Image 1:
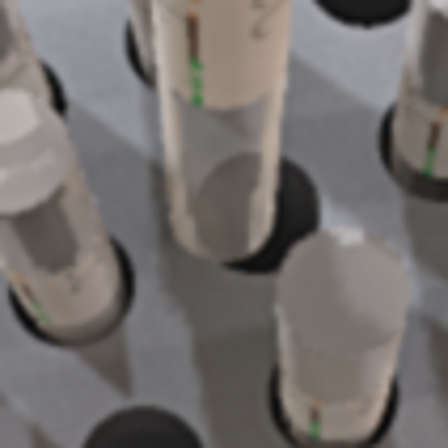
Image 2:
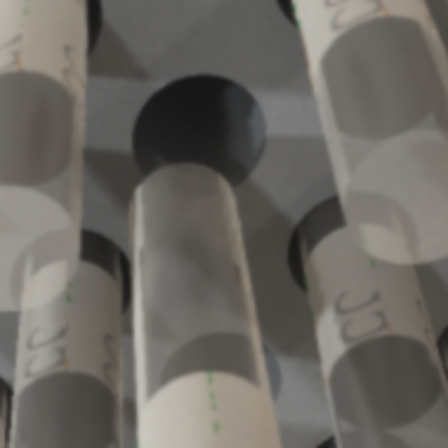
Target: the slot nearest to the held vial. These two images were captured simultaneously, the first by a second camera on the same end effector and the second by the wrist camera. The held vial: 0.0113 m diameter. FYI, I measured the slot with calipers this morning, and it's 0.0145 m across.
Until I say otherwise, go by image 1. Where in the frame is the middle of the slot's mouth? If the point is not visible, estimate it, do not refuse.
[257, 212]
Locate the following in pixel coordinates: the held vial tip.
[221, 214]
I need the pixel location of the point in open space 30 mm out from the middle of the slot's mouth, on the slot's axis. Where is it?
[251, 131]
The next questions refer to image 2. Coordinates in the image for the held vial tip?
[182, 209]
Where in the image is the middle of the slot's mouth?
[198, 138]
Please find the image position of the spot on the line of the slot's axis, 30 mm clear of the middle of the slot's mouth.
[212, 273]
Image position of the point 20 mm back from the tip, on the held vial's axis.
[191, 293]
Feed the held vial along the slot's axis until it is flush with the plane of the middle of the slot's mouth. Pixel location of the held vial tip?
[179, 174]
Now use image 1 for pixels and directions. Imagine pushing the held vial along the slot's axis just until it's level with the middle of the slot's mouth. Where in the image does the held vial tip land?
[224, 235]
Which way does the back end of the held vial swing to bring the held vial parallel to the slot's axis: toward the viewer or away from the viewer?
toward
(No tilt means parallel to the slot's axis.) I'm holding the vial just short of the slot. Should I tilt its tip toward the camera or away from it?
Away from the camera.
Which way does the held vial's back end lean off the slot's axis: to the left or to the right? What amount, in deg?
right, 3°
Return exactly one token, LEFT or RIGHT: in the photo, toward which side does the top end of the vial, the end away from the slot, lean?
RIGHT
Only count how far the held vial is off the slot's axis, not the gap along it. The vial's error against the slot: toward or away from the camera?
Toward
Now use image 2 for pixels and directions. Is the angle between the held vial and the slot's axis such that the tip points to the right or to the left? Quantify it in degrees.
left, 1°
